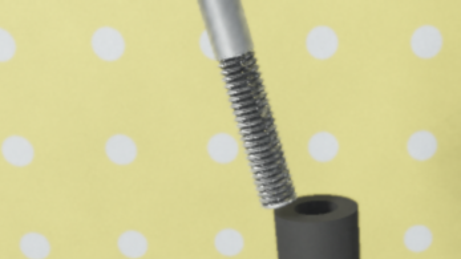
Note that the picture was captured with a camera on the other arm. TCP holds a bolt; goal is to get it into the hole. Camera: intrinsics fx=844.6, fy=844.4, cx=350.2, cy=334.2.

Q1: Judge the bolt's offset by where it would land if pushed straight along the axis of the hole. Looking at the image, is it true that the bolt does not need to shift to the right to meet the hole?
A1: No

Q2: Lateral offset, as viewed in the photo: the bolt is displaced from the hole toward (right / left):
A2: Left

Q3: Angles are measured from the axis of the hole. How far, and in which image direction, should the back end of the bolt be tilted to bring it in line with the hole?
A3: 11° to the right

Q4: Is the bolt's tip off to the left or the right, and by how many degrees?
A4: The right, 11°

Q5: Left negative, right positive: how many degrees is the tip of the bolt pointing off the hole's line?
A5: 11°

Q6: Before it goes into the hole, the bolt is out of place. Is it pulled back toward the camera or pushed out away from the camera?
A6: Pulled back

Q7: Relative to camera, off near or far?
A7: Near
